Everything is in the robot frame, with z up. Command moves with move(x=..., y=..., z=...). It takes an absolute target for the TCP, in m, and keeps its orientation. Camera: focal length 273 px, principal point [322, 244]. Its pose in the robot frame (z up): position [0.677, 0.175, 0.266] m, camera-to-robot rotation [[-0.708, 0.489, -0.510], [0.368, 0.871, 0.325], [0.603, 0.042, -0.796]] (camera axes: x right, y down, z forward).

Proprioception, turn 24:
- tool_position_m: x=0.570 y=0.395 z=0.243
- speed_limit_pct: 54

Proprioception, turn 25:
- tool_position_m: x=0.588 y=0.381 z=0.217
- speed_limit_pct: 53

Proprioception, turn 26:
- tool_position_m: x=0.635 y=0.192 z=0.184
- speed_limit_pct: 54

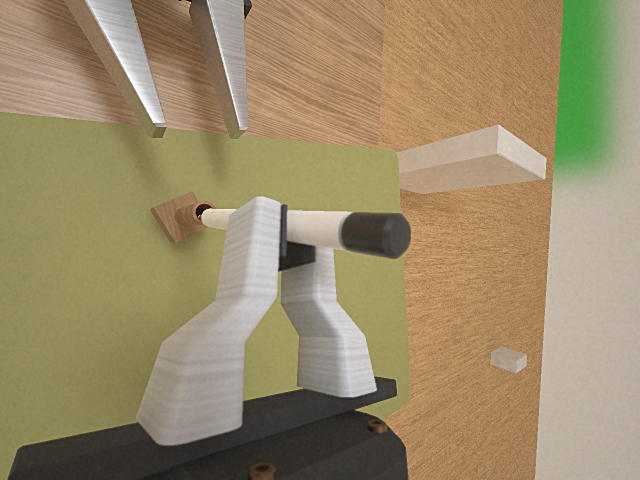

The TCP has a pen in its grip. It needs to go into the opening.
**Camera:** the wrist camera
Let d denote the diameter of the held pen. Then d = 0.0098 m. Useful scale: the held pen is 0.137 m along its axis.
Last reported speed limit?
54%
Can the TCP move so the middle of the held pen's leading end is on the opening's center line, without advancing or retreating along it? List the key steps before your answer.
Now at x=0.635 y=0.192 z=0.184
Move by x=-0.005 y=0.000 z=0.000
x: 0.635 - 0.005 = 0.630
y: 0.192 + 0.000 = 0.192
z: 0.184 + 0.000 = 0.184
So: move(x=0.630, y=0.192, z=0.184)
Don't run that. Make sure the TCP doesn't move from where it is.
move(x=0.635, y=0.192, z=0.184)
